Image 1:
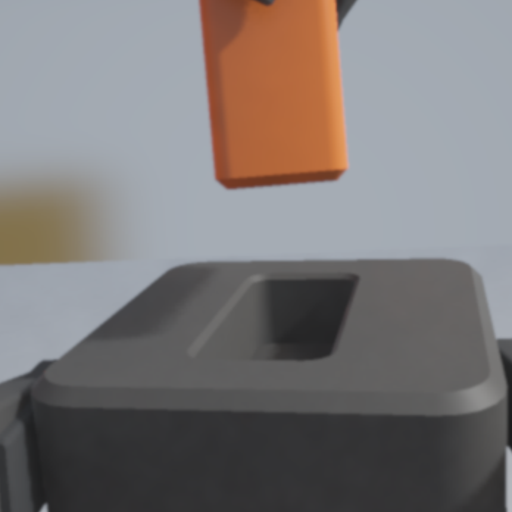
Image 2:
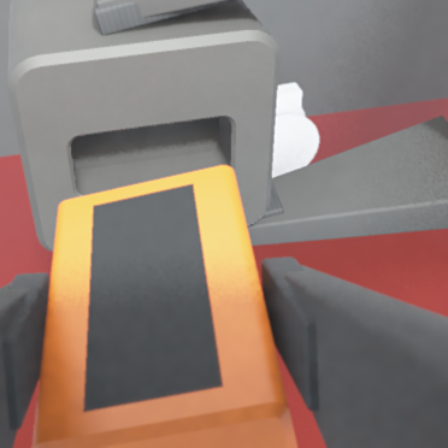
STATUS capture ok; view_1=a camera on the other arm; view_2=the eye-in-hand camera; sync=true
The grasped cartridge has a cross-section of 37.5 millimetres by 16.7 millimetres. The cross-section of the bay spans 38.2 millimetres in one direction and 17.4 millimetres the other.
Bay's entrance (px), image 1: [284, 309]
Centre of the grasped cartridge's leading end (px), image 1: [281, 184]
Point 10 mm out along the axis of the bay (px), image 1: [280, 242]
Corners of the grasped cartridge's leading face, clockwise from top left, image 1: [226, 190], [239, 186], [321, 179], [338, 180]
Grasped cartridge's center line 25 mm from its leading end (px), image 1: [266, 10]
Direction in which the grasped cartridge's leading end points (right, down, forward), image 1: [0.08, 0.99, 0.07]
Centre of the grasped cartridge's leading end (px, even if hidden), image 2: [151, 207]
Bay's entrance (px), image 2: [154, 159]
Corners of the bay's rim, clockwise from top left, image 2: [69, 139], [232, 117], [231, 177], [78, 199]
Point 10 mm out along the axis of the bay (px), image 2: [161, 183]
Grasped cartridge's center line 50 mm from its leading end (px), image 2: [165, 426]
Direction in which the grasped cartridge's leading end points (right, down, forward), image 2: [-0.04, -0.61, 0.79]
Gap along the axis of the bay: 18 mm
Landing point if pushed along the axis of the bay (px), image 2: [138, 161]
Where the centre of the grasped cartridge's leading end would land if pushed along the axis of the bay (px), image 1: [288, 301]
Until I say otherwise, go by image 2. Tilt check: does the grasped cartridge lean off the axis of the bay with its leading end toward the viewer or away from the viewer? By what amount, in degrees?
Toward, 1°
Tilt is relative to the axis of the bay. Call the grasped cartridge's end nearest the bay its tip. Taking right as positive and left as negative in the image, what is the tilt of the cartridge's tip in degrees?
8°
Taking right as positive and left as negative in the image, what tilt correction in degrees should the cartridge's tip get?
-8°
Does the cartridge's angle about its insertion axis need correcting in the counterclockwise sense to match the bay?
No.
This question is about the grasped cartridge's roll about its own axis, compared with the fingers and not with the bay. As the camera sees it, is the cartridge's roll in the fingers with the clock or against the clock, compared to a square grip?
against the clock
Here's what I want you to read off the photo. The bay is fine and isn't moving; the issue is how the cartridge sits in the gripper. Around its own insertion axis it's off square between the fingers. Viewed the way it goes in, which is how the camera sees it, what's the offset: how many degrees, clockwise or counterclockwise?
12 degrees counterclockwise
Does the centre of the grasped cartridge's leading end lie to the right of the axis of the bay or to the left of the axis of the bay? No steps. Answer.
Left
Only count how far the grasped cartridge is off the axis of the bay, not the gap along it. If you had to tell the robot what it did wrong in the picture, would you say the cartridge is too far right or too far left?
I'd say it's too far left.
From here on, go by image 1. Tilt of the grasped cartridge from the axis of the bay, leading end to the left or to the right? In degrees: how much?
Right, 1°
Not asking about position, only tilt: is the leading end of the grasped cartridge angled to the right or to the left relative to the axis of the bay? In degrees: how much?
Right, 1°
